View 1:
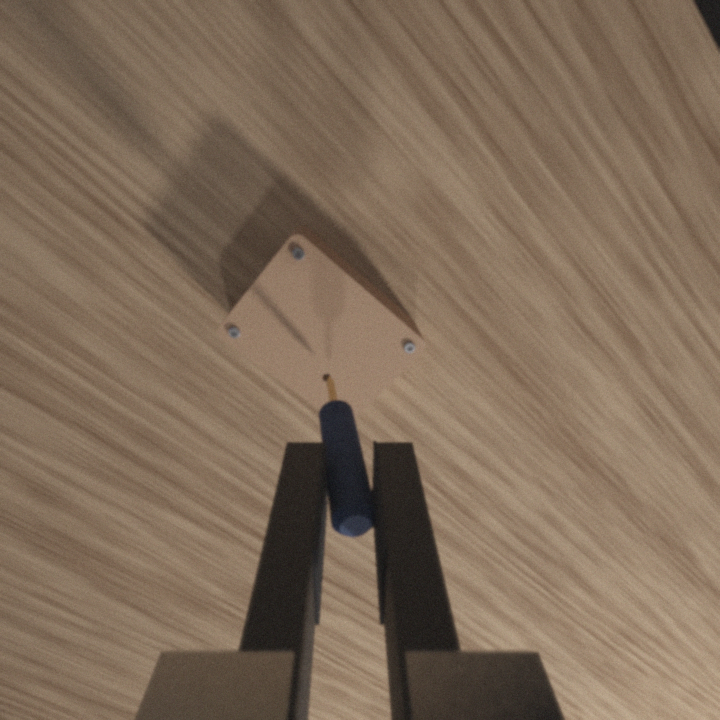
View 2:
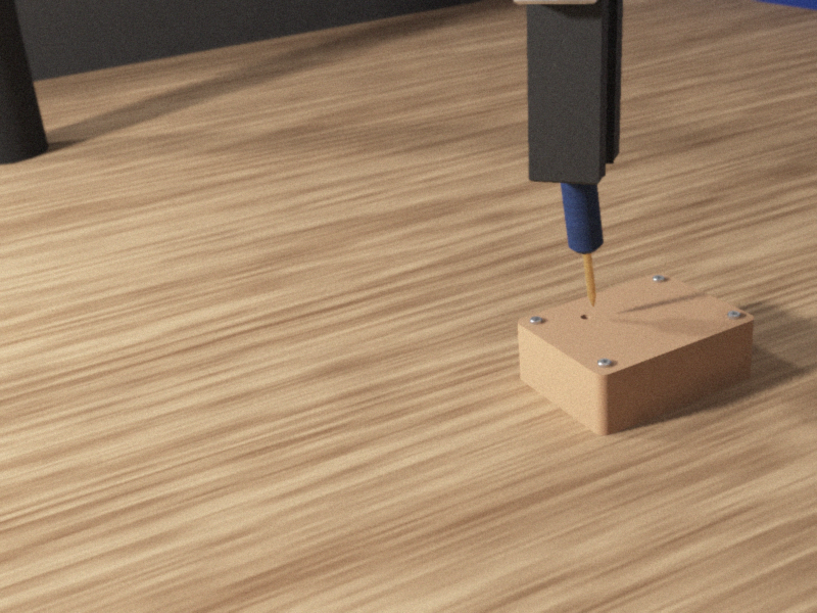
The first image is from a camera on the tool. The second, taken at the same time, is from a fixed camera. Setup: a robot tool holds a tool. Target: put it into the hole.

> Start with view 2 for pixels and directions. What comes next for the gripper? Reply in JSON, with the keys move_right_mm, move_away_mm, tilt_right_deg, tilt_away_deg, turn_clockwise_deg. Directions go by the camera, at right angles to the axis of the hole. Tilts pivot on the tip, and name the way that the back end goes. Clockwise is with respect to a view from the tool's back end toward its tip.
{"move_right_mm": -2.6, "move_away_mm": 1.7, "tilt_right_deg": 5, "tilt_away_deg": 5, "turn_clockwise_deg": 0}
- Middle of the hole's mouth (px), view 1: (326, 377)
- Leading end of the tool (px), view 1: (329, 376)
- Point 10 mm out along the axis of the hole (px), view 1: (326, 390)
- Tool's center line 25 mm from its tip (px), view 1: (336, 415)
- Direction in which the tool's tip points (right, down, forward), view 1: [-0.13, -0.49, 0.86]
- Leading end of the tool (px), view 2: (593, 306)
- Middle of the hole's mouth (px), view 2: (585, 316)
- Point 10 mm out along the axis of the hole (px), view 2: (585, 290)
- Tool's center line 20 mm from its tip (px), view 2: (587, 254)
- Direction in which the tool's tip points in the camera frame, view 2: [0.19, 0.86, 0.48]
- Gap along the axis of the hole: 5 mm
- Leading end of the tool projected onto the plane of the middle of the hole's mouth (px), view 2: (593, 319)
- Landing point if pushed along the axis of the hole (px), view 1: (329, 371)
